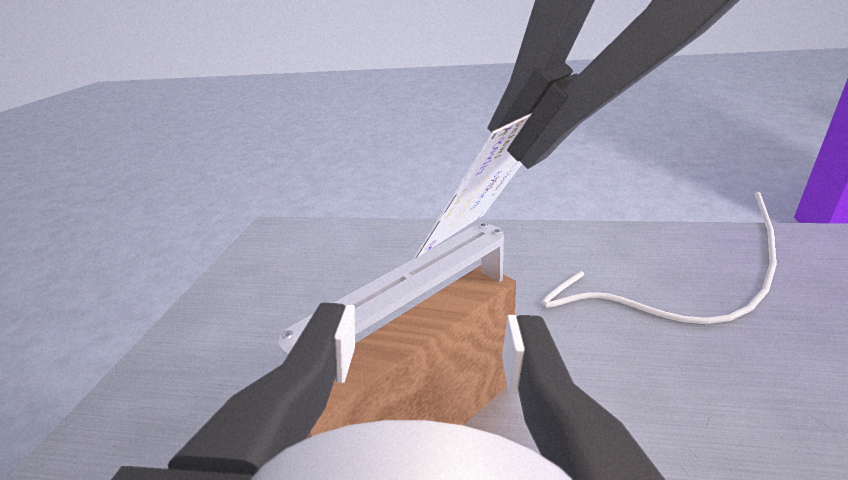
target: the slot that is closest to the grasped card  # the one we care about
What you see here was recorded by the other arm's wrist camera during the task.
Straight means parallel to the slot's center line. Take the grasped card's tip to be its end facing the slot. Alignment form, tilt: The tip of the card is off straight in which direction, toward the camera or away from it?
The tip is off straight by 25° away from the camera.
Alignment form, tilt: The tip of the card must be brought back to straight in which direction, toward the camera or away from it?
The tip must be brought back 25° toward the camera.
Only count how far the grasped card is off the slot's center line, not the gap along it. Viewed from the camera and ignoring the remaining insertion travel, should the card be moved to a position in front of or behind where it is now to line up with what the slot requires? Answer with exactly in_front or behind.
behind
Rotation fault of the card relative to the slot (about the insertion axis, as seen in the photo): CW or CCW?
CCW
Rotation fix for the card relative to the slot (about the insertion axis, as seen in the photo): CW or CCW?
CW
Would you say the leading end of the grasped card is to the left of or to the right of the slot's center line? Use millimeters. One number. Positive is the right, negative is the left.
1.3
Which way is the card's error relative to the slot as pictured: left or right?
Right
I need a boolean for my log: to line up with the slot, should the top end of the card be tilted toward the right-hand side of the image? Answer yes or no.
no
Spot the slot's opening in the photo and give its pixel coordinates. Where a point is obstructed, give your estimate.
[449, 252]
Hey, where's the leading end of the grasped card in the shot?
[450, 235]
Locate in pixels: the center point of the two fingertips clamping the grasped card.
[516, 143]
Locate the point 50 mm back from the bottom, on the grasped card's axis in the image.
[494, 173]
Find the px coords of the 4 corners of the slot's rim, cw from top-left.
[408, 273], [481, 231], [485, 233], [412, 275]
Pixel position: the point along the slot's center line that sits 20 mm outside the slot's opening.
[447, 220]
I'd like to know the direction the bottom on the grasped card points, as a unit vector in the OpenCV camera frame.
[-0.33, 0.53, 0.78]
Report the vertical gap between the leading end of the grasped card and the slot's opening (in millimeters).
14.3 mm
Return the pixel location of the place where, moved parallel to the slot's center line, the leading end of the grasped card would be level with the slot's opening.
[451, 258]
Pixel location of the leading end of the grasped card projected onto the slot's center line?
[448, 229]
